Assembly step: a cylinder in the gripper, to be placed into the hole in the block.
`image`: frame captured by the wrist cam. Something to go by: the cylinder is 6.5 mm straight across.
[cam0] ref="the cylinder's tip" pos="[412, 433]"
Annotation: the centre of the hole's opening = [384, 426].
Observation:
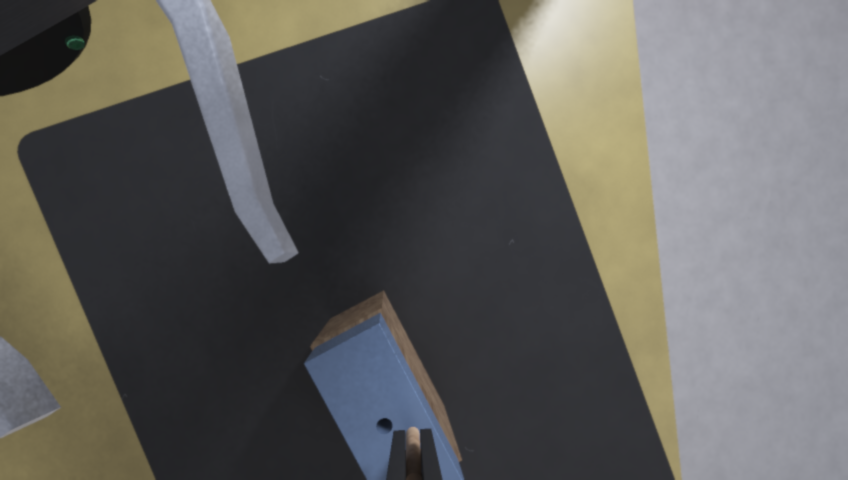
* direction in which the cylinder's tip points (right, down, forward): [-0.05, 0.02, 1.00]
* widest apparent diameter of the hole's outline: 17 px
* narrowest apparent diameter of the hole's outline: 16 px
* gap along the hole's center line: 2 mm

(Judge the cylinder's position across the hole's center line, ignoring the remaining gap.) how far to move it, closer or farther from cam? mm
closer, 4 mm

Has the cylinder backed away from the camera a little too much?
Yes
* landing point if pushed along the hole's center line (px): [412, 431]
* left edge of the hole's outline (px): [376, 426]
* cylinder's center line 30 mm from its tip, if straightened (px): [417, 471]
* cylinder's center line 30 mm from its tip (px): [413, 470]

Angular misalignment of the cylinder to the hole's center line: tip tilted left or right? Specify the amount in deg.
right, 3°
